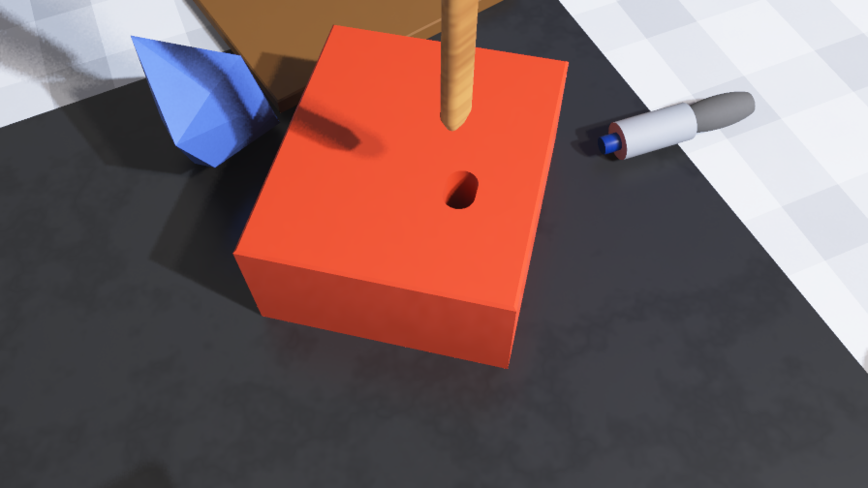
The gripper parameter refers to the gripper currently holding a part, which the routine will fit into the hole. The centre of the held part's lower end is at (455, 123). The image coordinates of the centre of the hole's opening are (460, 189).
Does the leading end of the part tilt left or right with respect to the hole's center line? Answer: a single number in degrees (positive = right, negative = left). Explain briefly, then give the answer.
Leading end at (455, 123)
30 mm back along its center line: (458, 31)
If it were straight, that would be at (455, 30)
The difference has a component of 3.2 px right
At about 4.74 px/mm, that's 3.2 / 4.74 = 0.7 mm
Its top leans asin(0.7 / 30) = 1° that way, so its leading end points left
Answer: -1
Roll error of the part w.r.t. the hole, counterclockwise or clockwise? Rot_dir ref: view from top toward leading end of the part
Clockwise
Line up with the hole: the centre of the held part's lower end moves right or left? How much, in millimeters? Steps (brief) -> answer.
Leading end at (455, 123), hole at (460, 189)
Gap along the axis ≈ 28.6 mm
Pushed straight in, it lands at (455, 191)
Its miss has a component of 5.4 px left
Scale that way ≈ 3.64 px/mm
Offset = 5.4 / 3.64 = 1.5 mm
Answer: Right, 1.5 mm
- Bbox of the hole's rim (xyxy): [442, 170, 478, 209]
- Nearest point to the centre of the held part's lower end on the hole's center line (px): (461, 121)
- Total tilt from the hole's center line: 1 degree
